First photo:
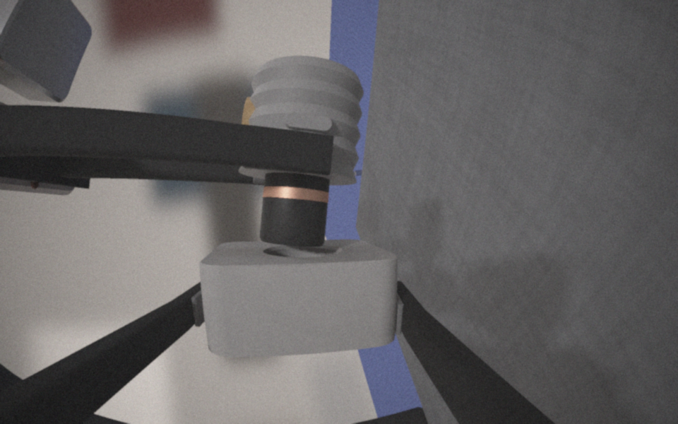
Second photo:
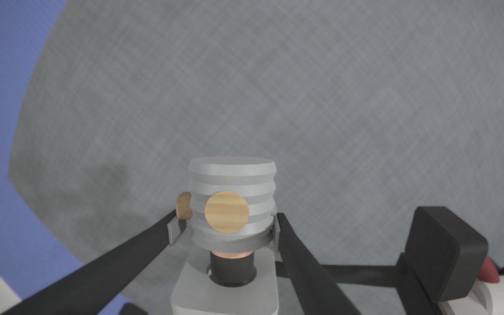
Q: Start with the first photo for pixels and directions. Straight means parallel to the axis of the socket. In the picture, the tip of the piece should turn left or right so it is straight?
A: right
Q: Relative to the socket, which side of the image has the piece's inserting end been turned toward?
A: Left
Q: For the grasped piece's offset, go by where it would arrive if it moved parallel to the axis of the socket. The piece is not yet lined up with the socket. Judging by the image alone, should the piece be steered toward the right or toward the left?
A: Toward the right
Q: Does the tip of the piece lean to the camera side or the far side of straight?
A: It leans to the camera side, by 3°.
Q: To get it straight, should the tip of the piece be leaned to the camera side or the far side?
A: Lean it 3° to the far side.
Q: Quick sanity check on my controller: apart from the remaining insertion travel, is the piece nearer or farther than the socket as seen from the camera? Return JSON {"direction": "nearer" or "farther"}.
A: {"direction": "nearer"}
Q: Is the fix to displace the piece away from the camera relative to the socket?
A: Yes
